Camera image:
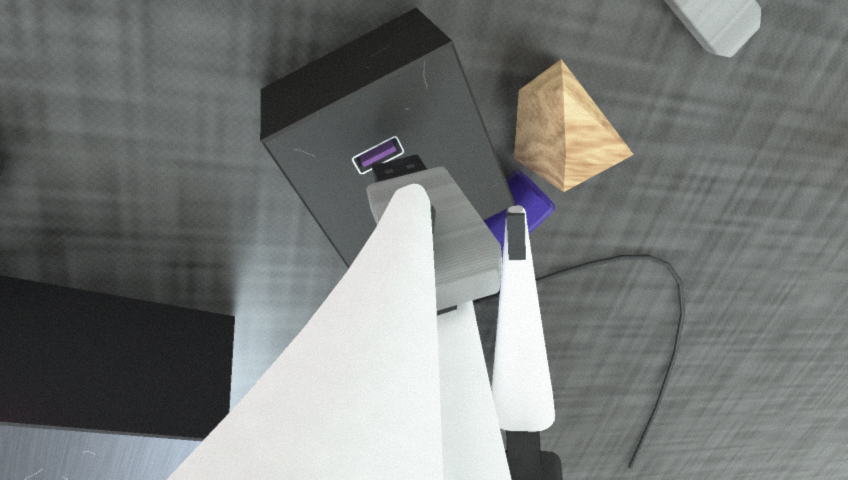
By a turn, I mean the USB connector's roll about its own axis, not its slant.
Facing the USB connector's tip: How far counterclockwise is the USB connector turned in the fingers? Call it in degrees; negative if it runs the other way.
+15
